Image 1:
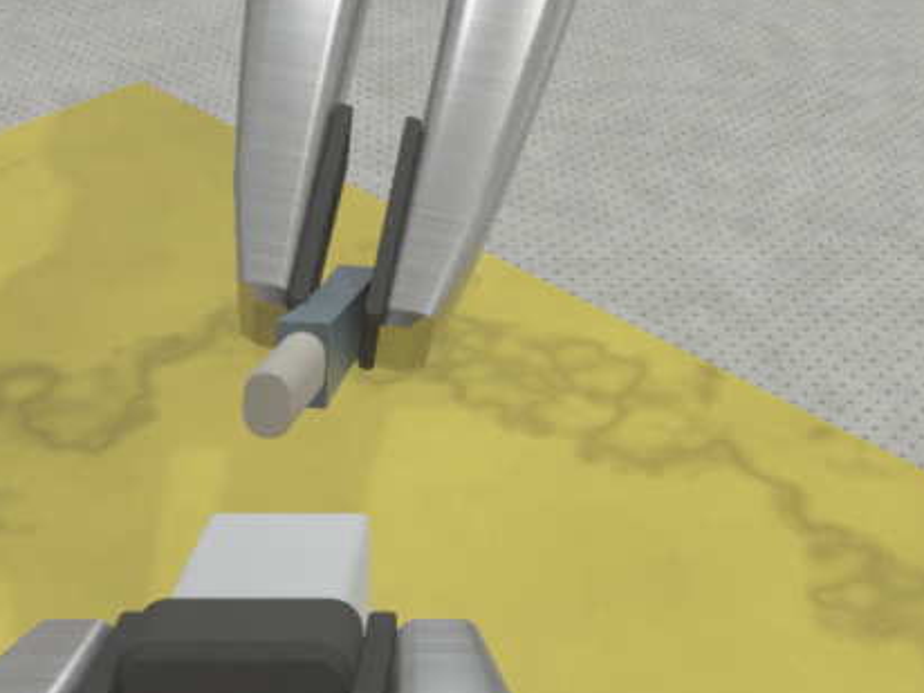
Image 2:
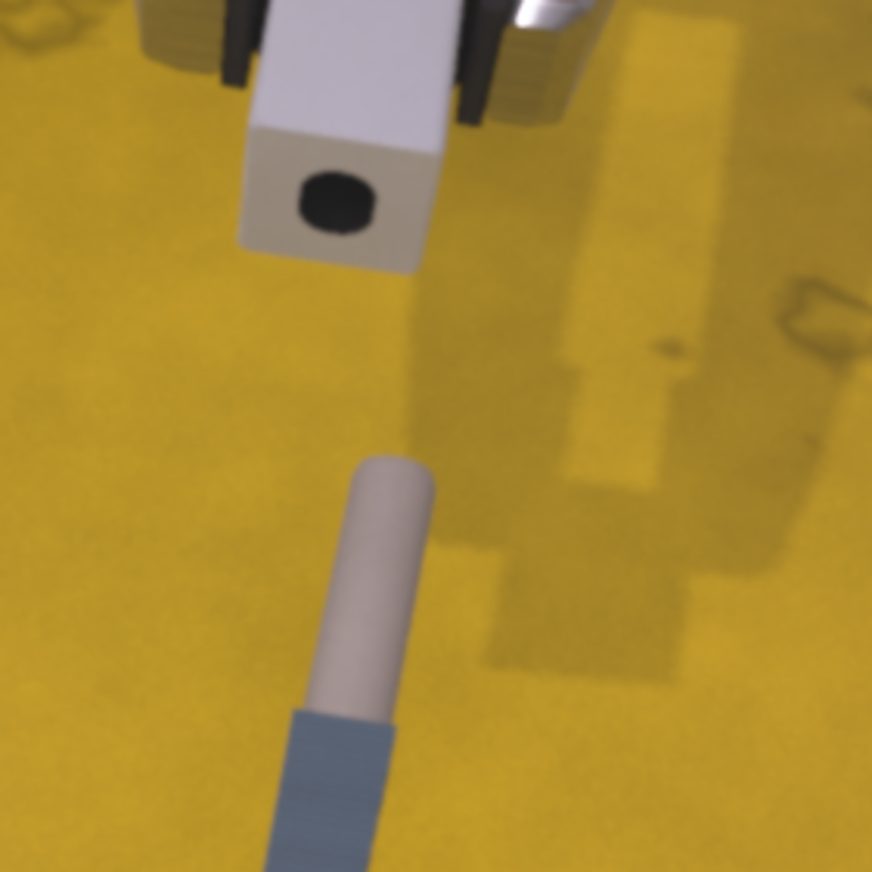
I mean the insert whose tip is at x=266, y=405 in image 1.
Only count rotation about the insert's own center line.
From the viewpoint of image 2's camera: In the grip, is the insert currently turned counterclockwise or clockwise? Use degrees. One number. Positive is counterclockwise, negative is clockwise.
-8.5
